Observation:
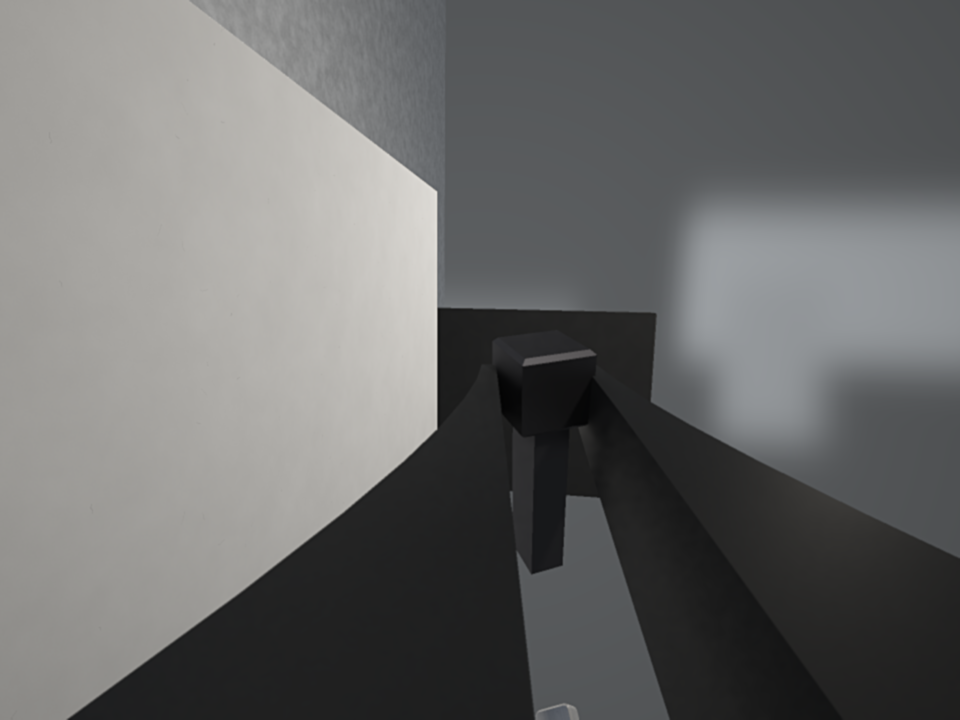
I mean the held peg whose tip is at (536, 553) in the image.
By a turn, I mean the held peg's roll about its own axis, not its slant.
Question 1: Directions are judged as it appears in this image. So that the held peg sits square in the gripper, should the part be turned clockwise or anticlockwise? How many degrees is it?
clockwise, 19 degrees
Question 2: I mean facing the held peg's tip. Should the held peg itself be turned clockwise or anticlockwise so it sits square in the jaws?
anticlockwise
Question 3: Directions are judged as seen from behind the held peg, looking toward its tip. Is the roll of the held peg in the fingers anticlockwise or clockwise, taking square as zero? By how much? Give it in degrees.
anticlockwise, 19 degrees
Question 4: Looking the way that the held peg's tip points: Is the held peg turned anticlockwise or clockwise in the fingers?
anticlockwise
